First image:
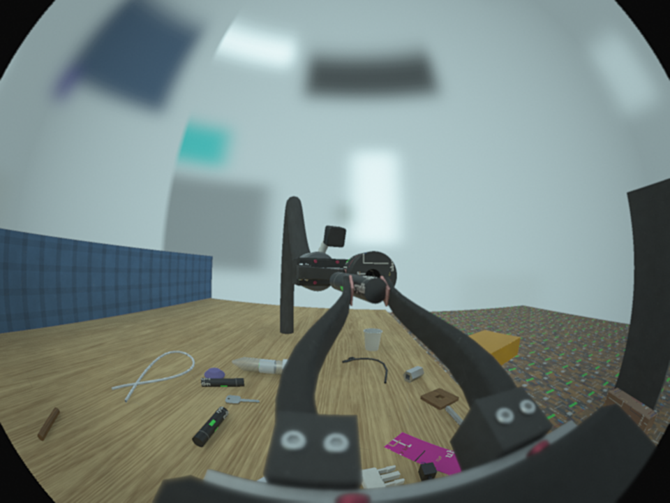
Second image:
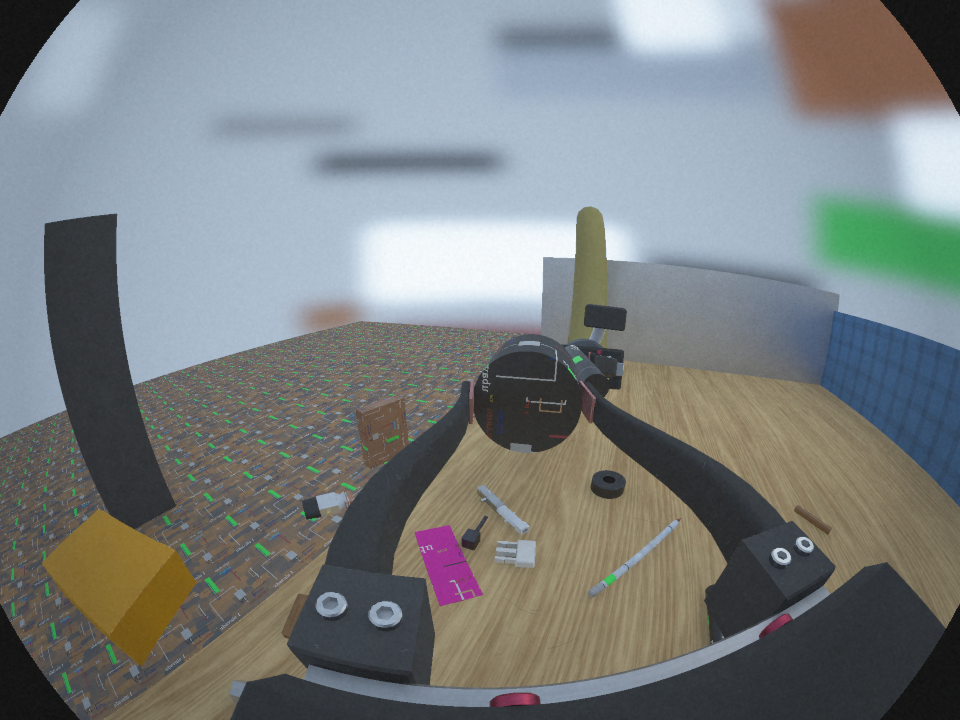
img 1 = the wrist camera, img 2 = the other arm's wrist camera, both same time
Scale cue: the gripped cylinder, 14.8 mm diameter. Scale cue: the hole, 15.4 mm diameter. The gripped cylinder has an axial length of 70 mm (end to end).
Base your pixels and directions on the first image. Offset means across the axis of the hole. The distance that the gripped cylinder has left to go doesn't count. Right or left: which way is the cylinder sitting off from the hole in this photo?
left

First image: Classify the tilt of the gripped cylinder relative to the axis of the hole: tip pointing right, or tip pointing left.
Left

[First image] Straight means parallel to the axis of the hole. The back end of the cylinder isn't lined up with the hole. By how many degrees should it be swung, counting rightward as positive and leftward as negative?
-7.6°

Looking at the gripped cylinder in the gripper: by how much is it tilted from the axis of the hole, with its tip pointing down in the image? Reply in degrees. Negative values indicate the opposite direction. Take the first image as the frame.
-1.3

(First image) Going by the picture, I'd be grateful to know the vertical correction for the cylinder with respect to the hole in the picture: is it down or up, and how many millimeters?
Up, 2.3 mm
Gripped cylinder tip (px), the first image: [338, 281]
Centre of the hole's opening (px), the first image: [372, 277]
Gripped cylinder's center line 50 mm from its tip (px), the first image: [362, 287]
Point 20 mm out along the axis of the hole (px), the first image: [380, 278]
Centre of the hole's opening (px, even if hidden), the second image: [535, 380]
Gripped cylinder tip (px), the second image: [595, 387]
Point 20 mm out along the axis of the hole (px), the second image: [537, 368]
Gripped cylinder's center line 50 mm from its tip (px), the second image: [576, 362]
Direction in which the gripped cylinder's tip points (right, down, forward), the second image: [-0.08, 0.25, -0.97]
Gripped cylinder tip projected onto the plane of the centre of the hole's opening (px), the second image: [596, 390]
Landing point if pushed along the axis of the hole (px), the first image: [337, 280]

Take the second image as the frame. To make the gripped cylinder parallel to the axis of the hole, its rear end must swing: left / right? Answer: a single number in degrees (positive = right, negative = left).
7.8

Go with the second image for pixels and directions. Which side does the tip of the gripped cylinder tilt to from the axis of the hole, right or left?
Right

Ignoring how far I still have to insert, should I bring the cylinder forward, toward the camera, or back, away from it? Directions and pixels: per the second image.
I should bring it forward.

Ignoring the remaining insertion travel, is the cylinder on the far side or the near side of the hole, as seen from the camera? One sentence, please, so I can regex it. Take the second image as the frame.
It is on the far side.
